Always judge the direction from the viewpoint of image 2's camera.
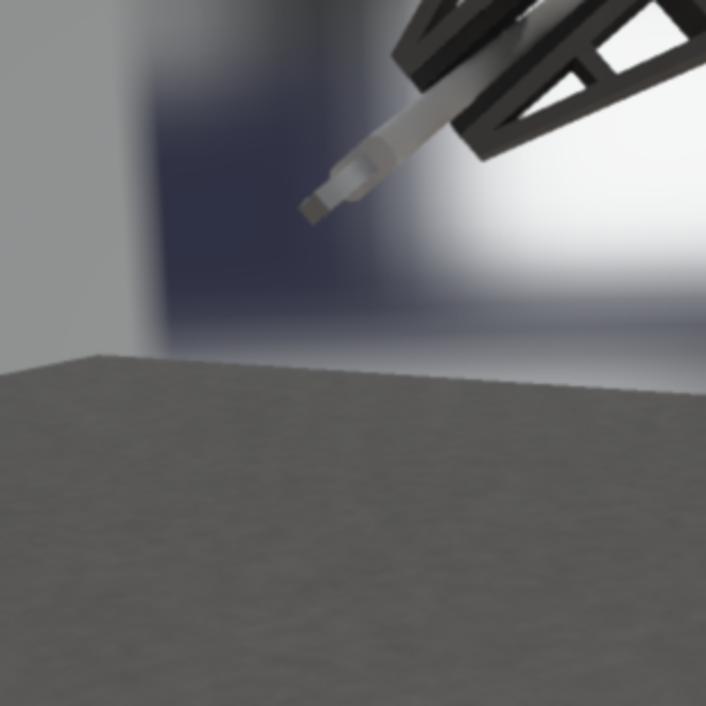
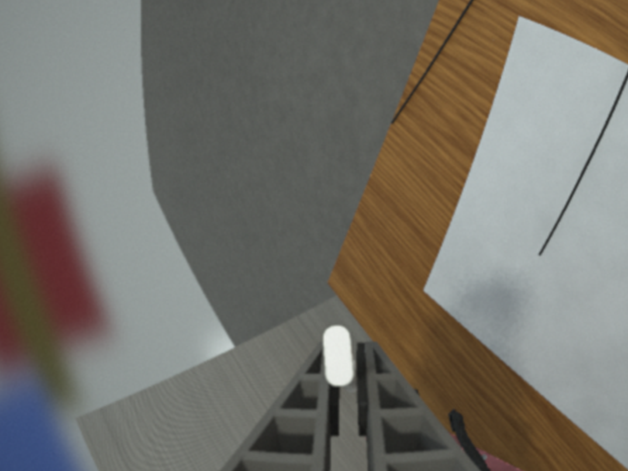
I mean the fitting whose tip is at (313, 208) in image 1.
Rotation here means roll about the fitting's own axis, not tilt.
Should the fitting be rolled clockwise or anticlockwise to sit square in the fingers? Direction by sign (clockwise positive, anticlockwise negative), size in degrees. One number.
+4
